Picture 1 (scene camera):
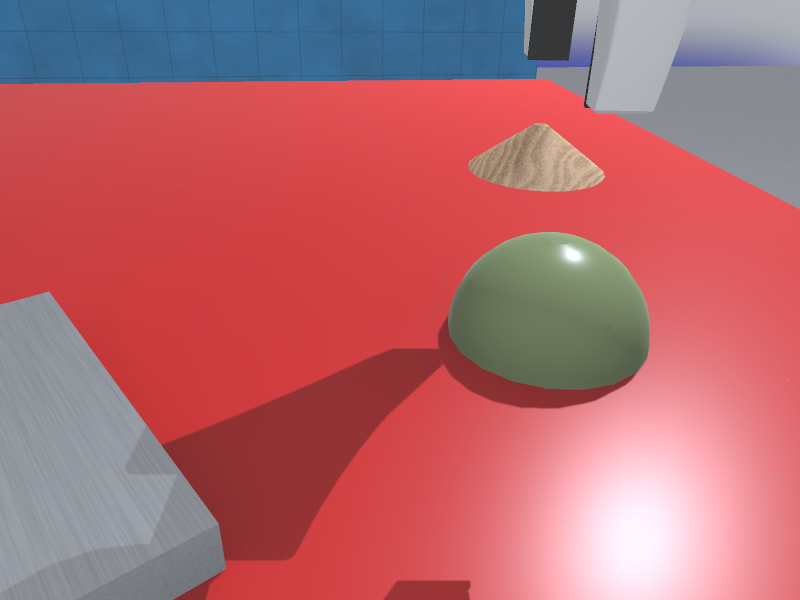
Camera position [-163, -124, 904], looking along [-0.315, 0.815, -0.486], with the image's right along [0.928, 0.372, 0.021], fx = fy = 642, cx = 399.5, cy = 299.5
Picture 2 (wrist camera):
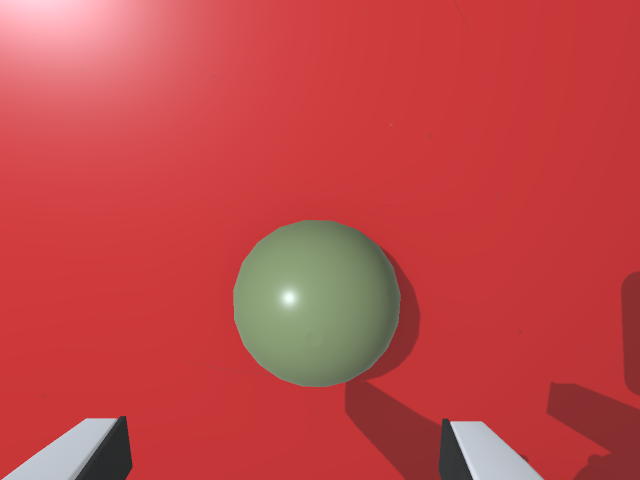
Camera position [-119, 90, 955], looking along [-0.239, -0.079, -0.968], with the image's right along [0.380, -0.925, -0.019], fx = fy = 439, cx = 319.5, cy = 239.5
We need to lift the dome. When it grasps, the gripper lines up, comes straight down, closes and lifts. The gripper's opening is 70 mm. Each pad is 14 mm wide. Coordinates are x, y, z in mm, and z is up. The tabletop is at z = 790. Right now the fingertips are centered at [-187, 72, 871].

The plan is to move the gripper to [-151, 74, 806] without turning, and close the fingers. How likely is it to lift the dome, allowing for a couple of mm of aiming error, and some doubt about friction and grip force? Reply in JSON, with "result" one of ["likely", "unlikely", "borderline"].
{"result": "unlikely"}

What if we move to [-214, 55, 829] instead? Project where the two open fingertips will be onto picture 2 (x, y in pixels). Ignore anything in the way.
[212, 434] and [421, 436]

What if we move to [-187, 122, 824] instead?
[46, 288] and [263, 288]

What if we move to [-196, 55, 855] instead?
[205, 448] and [466, 450]

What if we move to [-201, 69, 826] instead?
[187, 384] and [397, 386]

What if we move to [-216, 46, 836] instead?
[230, 462] and [446, 464]

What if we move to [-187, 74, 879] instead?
[104, 466] and [442, 470]

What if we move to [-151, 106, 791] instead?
[162, 191] and [348, 190]
